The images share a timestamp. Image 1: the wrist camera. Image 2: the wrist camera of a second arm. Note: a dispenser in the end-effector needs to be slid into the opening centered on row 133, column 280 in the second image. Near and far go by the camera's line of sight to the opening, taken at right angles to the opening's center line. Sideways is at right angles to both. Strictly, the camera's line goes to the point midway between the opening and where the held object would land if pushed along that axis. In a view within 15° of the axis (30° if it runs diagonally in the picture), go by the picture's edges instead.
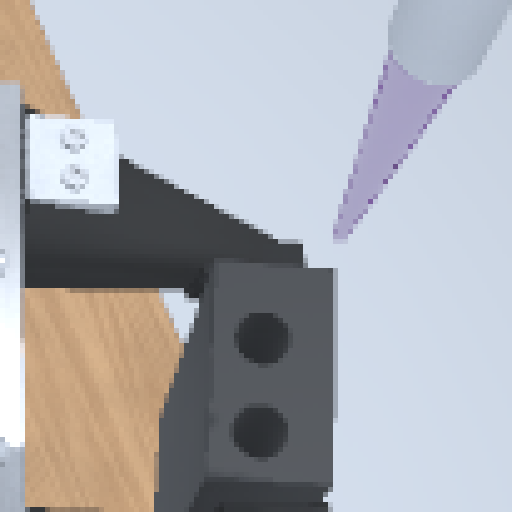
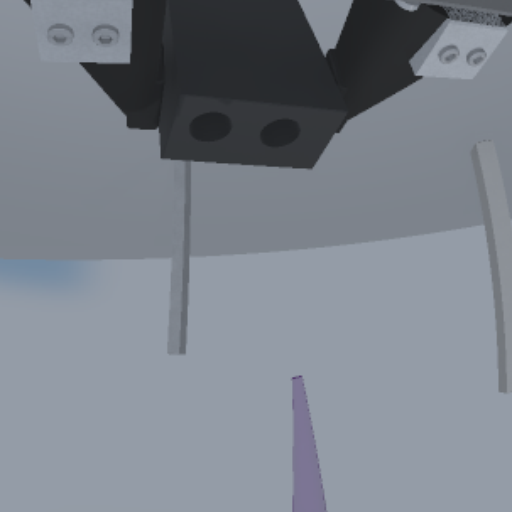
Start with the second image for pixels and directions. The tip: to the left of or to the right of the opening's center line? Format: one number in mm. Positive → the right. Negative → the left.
-6.5
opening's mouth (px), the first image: (263, 338)
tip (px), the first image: (338, 236)
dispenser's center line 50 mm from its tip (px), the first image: (430, 51)
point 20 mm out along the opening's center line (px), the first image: (283, 295)
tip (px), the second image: (297, 377)
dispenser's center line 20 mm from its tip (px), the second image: (307, 484)
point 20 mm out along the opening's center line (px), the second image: (298, 202)
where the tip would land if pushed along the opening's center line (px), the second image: (253, 134)
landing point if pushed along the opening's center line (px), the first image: (269, 373)
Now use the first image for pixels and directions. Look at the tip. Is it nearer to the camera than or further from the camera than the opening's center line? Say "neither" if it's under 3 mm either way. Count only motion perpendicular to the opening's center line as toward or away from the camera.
nearer
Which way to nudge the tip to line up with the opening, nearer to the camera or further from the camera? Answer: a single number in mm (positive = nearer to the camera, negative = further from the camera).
-5.7
